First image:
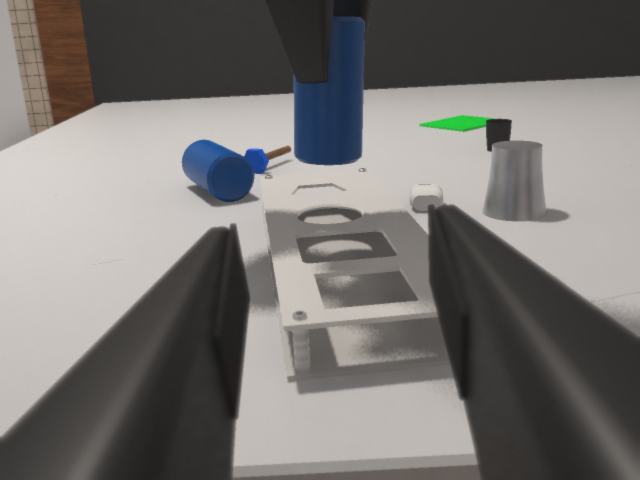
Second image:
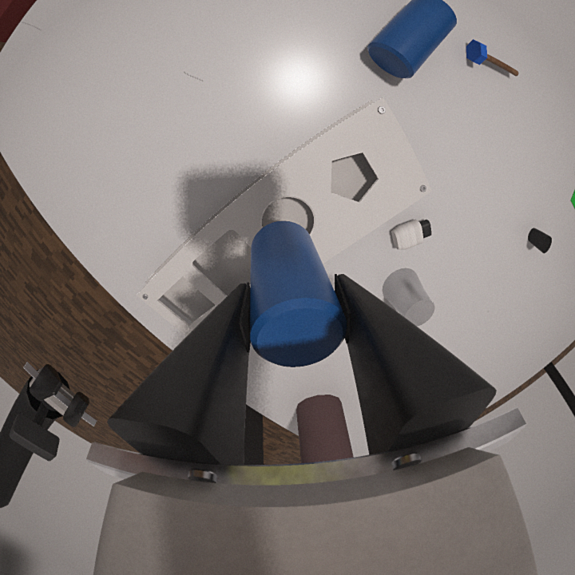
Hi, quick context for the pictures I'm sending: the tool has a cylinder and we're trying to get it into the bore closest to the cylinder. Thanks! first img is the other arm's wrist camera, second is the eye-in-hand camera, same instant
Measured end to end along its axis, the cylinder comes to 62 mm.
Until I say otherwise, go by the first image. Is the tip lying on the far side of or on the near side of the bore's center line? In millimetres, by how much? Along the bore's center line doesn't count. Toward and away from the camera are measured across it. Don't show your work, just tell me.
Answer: 6.0 mm to the near side

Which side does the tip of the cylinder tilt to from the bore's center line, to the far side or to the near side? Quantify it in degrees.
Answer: 1.5 degrees to the near side

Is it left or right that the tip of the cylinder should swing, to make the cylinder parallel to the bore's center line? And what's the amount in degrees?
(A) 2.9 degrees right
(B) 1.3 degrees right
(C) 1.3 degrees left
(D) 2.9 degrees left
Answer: A

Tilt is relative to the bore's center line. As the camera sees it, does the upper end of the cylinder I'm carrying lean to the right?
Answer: Yes
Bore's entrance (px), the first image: (329, 213)
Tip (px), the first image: (328, 159)
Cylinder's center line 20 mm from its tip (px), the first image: (328, 115)
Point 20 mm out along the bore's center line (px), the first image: (327, 172)
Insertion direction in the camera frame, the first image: [0.05, 0.95, 0.32]
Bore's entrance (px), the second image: (288, 223)
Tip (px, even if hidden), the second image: (281, 248)
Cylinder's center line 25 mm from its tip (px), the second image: (287, 275)
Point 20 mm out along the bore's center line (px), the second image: (290, 236)
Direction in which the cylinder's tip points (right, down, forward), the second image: [-0.11, -0.59, 0.80]
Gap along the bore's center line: 27.2 mm
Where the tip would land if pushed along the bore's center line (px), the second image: (279, 228)
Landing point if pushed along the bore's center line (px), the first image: (330, 217)

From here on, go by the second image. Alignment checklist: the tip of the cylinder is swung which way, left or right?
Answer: left

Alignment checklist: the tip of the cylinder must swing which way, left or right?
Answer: right
